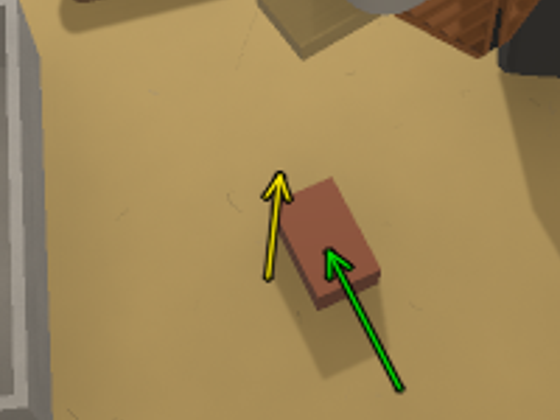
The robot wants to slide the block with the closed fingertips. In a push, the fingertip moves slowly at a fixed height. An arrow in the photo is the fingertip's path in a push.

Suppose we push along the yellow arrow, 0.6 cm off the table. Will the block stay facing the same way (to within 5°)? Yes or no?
No
